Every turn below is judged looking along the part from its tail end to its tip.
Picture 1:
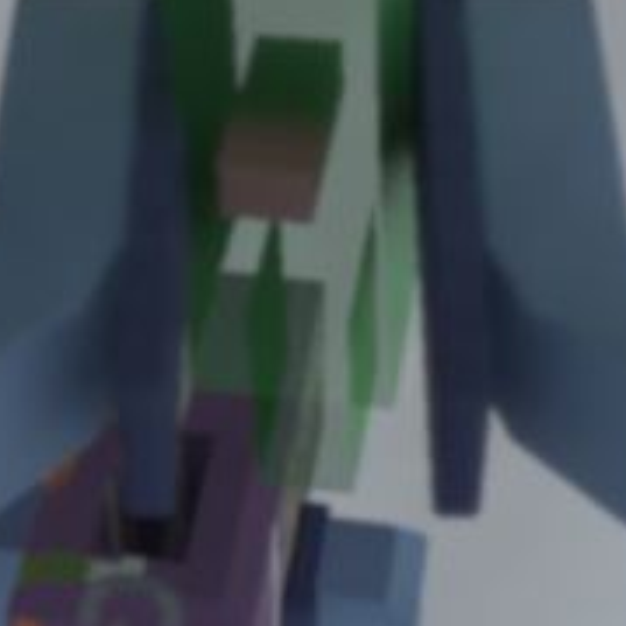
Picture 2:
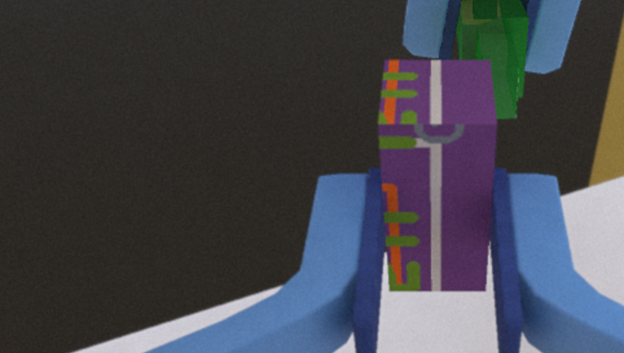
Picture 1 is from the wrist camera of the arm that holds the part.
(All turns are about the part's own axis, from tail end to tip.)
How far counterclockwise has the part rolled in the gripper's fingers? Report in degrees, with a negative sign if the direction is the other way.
-9.7
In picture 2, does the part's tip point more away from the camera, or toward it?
toward
